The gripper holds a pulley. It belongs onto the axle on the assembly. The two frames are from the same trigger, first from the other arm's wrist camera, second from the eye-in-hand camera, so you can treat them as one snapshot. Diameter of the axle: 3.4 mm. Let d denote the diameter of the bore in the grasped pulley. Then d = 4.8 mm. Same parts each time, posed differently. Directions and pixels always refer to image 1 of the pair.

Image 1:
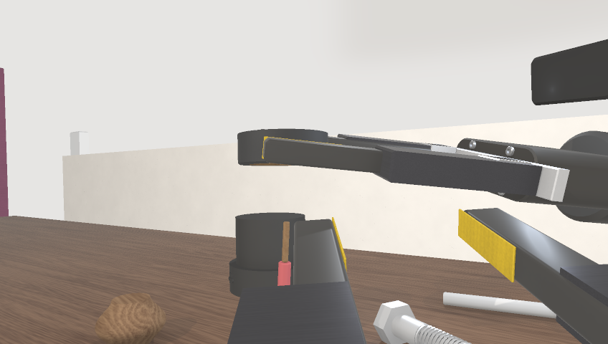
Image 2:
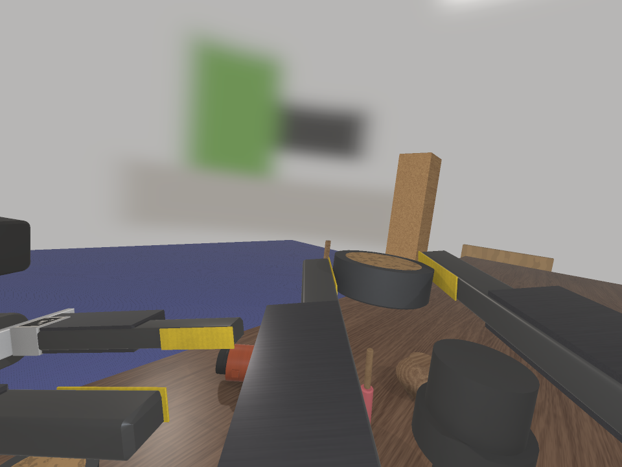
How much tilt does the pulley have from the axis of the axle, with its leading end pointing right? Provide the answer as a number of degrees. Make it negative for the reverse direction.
+3.4
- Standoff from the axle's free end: 29.6 mm

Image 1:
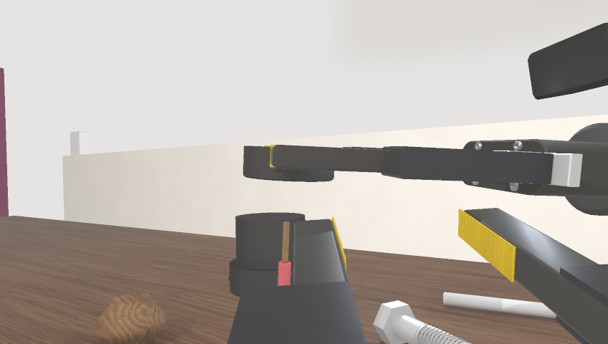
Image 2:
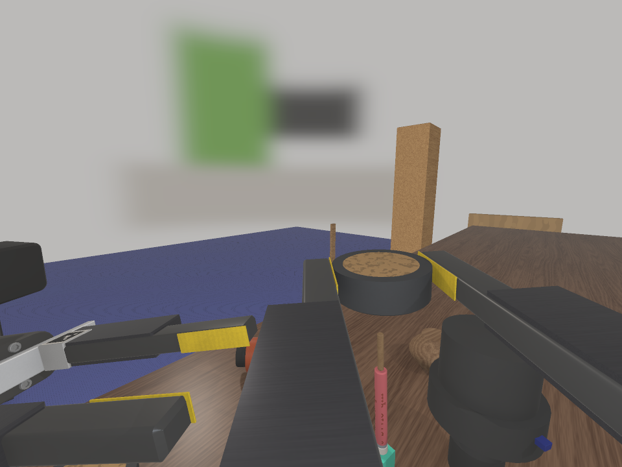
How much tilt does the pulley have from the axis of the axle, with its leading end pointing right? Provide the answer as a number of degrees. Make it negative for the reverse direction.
0.0
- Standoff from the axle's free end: 22.8 mm
